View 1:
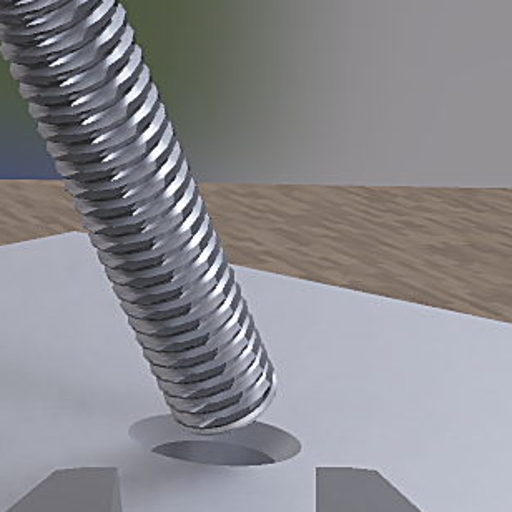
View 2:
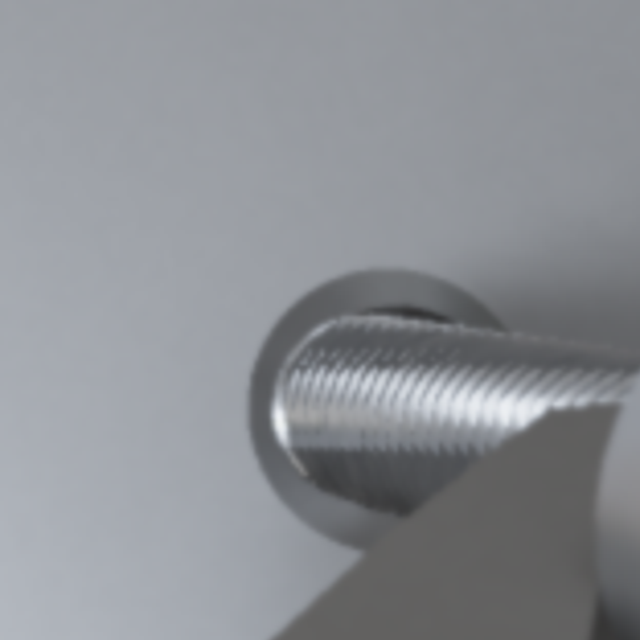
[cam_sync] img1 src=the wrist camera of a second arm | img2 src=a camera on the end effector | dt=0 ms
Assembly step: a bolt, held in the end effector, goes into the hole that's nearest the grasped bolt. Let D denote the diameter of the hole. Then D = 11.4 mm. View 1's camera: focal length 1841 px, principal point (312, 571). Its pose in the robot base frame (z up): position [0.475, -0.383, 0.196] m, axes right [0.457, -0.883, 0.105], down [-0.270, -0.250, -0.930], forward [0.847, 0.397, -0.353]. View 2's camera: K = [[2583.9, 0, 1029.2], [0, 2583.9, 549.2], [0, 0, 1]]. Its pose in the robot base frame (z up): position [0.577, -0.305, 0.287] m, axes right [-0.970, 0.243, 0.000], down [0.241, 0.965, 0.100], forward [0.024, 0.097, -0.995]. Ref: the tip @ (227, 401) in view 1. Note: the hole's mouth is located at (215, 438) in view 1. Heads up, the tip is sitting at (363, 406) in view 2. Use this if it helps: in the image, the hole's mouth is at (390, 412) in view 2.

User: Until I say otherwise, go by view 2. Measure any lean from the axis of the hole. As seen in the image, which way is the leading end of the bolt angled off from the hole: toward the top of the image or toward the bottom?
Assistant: top
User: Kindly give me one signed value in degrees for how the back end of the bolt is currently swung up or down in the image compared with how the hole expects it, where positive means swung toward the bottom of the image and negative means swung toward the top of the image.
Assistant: +2°
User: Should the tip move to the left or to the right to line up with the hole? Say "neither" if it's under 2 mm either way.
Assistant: neither
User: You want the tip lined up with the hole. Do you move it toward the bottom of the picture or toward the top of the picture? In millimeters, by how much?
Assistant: Down, 0.5 mm
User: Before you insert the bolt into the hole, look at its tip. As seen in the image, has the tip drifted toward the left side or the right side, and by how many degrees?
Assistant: The left side, 33 degrees
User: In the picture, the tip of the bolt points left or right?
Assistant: left
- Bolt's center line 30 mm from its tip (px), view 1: (98, 112)
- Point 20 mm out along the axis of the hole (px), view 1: (235, 213)
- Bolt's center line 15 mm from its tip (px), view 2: (466, 431)
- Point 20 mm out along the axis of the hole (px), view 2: (284, 432)
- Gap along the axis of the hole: 3.5 mm
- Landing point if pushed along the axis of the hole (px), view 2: (379, 403)
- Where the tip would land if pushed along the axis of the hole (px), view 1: (223, 438)
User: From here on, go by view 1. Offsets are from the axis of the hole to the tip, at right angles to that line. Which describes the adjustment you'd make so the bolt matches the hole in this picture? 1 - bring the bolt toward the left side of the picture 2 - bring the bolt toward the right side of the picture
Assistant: 1
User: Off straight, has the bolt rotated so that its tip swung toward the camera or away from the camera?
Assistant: Away from the camera
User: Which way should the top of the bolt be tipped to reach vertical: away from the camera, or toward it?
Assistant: away
